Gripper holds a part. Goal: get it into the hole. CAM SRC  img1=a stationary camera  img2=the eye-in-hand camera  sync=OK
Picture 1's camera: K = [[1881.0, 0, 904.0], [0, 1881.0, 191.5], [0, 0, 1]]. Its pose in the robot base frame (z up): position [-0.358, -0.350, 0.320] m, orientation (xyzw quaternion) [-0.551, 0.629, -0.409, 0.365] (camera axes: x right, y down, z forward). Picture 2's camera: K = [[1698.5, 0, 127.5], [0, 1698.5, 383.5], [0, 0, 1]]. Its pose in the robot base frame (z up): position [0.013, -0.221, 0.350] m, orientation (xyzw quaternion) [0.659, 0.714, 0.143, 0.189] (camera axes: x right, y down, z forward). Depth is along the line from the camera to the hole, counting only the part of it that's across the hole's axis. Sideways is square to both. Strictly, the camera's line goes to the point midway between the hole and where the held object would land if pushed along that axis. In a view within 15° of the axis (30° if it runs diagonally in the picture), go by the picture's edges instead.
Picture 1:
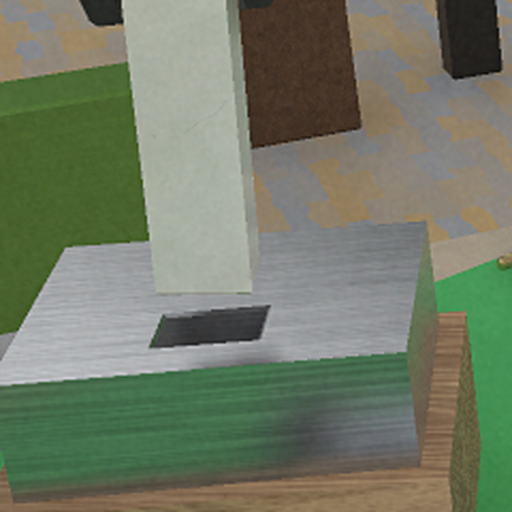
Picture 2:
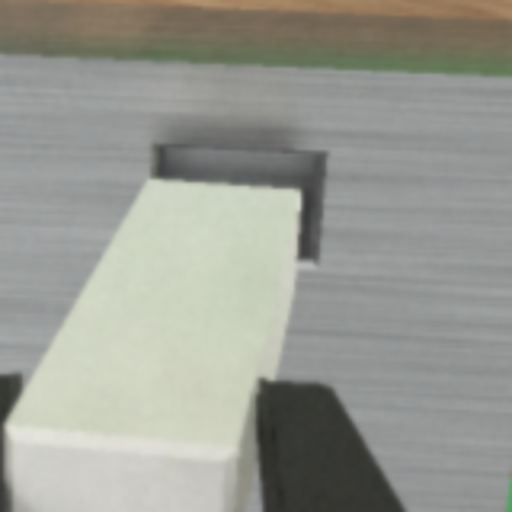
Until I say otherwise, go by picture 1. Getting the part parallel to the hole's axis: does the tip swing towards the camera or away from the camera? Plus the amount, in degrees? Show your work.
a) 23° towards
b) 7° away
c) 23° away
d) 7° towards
If it were straight, the part would be seen about 66° from end-on
It's seen about 59° from end-on
Its back end leans 66 - 59 = 7° towards the camera, so its tip points away from the camera
Final answer: d

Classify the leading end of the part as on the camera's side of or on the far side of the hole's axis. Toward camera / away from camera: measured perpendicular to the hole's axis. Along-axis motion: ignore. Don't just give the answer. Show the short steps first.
Picture 1: tip at (209, 281), hole at (211, 326)
Picture 2: tip at (222, 232), hole at (236, 206)
Let g be the gap along the axis, d the offset away from picture 1's camera, and s the offset to the right in picture 1
s ≈ 1.6 mm
In picture 1 it looks 12.1 mm out along the axis: 0.9 g + 0.43 d = 12.1
In picture 2 it looks 4.1 mm out along the axis: 0.36 g + 0.91 d + 0.23 s = 4.1
Solving: g = 14.2 mm, d = -1.5 mm
Final answer: Camera's side

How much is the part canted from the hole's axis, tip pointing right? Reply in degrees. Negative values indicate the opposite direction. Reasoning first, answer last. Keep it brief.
Tip at (209, 281)
50 mm back along its center line: (192, 113)
If it were straight, that would be at (179, 106)
The difference has a component of 11.5 px right
At about 4.16 px/mm, that's 11.5 / 4.16 = 2.8 mm
Its back end leans asin(2.8 / 50) = 3° that way, so its tip points left
Final answer: -3

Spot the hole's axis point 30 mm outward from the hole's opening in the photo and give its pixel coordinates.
(193, 226)

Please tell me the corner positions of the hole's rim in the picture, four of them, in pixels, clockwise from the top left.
(166, 314), (267, 307), (257, 338), (152, 347)

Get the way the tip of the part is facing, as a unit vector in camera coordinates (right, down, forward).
[-0.09, 0.88, 0.47]

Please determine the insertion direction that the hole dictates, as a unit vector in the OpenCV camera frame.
[0.01, 0.92, 0.40]

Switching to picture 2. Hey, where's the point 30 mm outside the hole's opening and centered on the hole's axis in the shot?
(231, 278)

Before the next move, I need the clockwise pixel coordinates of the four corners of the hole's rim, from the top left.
(157, 149), (321, 156), (312, 263), (154, 255)

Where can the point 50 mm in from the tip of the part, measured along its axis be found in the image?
(182, 337)

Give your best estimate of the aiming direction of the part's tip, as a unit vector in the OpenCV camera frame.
[0.16, -0.36, 0.92]

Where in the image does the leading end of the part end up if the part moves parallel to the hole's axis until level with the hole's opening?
(225, 200)

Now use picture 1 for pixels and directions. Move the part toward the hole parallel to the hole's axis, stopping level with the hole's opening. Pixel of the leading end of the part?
(217, 327)
